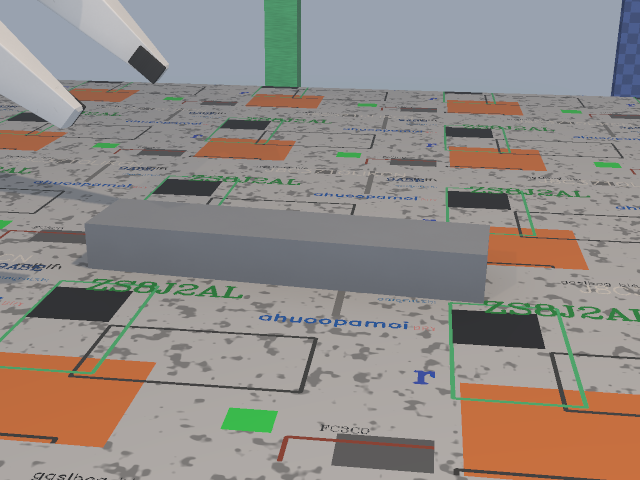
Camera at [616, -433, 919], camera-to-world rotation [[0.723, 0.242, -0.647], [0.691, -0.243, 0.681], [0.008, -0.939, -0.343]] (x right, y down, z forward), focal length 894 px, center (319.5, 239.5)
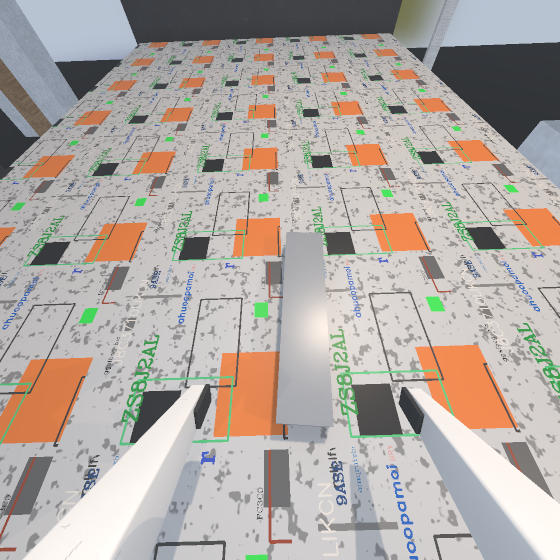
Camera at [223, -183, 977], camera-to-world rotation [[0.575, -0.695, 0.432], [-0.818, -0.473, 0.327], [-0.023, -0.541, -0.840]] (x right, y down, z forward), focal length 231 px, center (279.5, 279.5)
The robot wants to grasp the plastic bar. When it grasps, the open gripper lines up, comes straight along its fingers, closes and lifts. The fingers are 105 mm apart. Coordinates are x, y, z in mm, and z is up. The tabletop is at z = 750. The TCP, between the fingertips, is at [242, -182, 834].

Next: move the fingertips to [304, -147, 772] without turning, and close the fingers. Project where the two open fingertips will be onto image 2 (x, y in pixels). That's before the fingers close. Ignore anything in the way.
[247, 319] and [359, 320]

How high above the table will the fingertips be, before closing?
22 mm

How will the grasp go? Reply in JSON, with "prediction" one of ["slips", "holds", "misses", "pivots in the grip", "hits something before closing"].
{"prediction": "holds"}

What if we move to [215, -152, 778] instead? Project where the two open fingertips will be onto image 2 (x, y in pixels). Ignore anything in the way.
[178, 409] and [316, 411]

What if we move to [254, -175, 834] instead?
[216, 367] and [395, 369]

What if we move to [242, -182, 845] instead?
[205, 389] and [408, 392]

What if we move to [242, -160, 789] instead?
[206, 381] and [345, 383]

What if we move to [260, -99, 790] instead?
[170, 320] and [290, 321]

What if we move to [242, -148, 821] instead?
[178, 362] and [339, 364]
